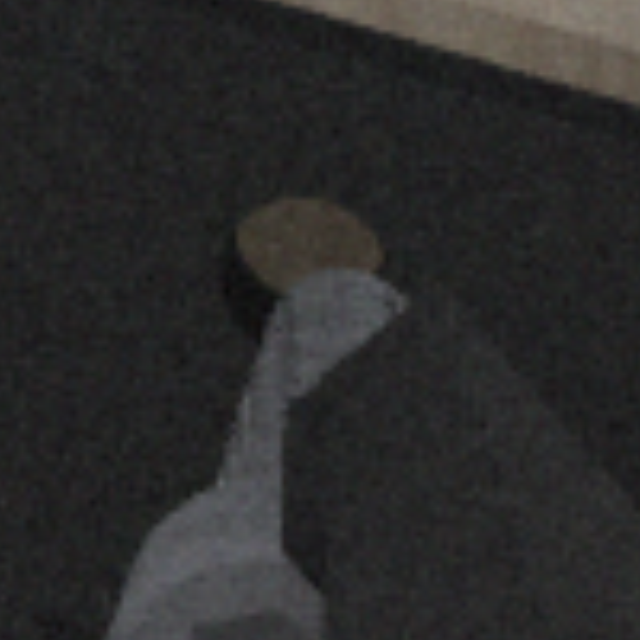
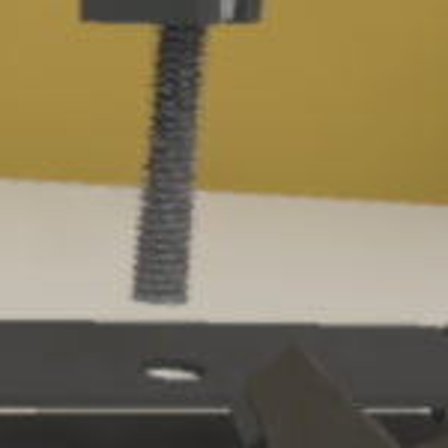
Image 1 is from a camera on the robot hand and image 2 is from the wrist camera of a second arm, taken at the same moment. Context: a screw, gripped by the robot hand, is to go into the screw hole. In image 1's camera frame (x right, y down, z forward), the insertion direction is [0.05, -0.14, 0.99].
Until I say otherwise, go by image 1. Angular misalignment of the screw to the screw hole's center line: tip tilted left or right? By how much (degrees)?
Right, 2.9°

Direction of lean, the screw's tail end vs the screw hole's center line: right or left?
Left

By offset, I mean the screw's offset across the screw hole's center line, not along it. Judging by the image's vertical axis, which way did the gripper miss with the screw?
Down

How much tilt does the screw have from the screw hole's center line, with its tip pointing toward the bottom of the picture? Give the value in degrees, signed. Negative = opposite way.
-4.8
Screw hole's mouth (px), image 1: (302, 281)
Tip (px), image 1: (343, 338)
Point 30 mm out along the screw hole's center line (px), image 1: (282, 395)
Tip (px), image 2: (158, 301)
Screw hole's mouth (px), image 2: (172, 368)
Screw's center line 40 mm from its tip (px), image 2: (180, 48)
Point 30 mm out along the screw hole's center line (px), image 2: (189, 186)
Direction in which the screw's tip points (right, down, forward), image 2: [-0.08, 0.99, 0.15]
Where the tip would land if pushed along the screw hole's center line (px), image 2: (152, 367)
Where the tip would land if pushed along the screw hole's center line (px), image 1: (348, 299)

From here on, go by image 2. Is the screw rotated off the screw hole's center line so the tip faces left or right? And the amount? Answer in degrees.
Right, 0.3°

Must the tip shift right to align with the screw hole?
Yes

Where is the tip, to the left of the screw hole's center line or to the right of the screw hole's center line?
Left
